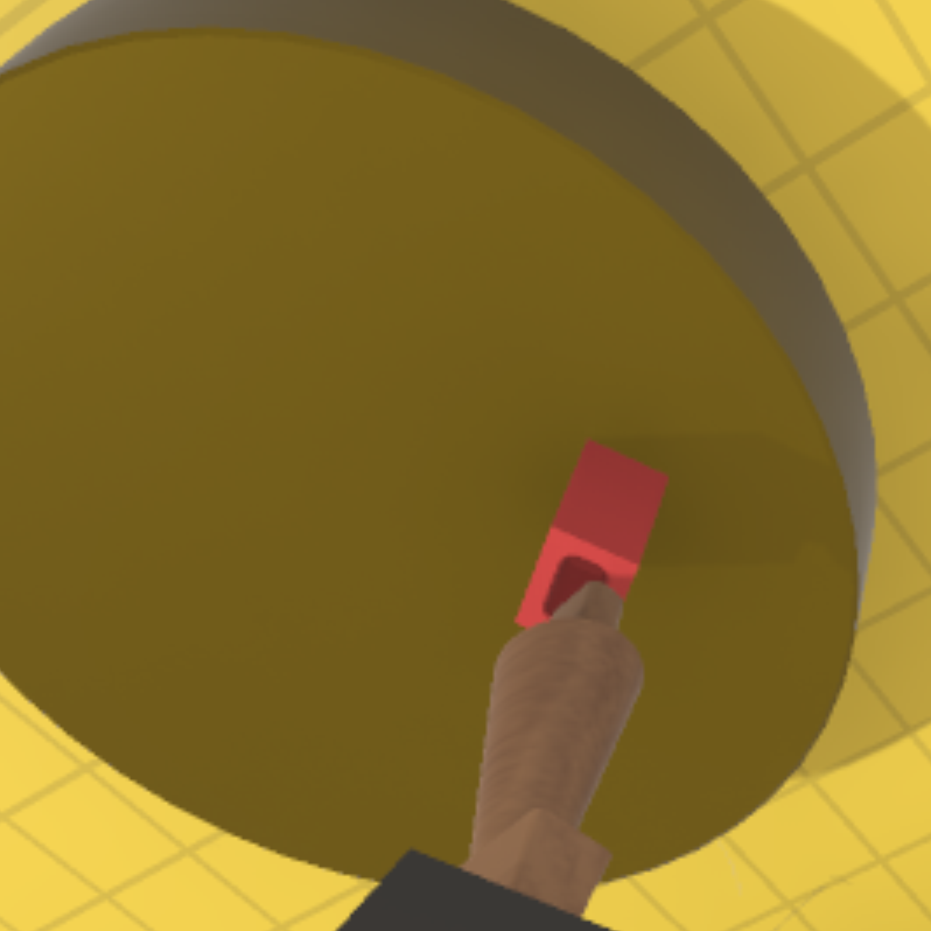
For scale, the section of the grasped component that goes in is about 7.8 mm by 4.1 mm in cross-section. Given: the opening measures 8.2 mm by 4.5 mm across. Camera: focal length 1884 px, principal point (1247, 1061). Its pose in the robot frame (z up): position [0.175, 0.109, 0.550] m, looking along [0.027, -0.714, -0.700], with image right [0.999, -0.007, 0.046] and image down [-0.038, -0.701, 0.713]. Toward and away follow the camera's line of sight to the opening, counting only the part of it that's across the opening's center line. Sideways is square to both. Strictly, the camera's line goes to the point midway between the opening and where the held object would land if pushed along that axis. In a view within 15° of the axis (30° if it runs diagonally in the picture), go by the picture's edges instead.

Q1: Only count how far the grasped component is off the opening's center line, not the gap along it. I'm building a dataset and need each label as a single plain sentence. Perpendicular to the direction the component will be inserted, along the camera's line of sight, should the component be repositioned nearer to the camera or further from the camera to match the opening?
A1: It should be repositioned nearer to the camera.

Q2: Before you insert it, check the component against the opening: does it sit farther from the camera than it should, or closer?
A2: Farther
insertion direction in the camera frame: [-0.05, -0.71, 0.70]

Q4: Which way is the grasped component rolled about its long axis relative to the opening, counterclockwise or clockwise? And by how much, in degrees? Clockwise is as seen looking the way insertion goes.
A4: clockwise, 20°

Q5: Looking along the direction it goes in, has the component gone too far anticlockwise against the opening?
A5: No

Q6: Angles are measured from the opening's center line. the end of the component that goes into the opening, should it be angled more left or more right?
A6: right

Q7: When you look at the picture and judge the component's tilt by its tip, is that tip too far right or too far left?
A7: The tip is too far left.

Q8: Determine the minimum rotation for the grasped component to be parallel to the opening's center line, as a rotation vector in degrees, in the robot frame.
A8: [-6, 0, 0]

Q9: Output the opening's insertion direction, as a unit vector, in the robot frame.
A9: [0.00, 0.00, -1.00]
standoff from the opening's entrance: 0.5 mm

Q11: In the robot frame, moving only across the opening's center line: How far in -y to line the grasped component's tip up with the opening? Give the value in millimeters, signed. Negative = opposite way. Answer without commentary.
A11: -1.3
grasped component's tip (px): (588, 608)
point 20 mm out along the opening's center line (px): (531, 711)
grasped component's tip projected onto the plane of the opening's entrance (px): (589, 605)
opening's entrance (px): (576, 594)
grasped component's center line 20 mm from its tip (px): (549, 743)

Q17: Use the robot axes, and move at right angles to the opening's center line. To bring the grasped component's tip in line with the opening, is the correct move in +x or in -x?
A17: -x

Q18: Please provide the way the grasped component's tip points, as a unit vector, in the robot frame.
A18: [0.01, 0.10, -1.00]

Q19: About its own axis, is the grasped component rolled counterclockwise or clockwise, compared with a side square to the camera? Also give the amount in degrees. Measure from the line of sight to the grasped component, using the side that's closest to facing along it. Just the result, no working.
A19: clockwise, 25°

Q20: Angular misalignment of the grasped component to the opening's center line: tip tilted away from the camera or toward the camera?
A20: toward
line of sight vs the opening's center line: 35°
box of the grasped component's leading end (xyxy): [547, 574, 629, 641]
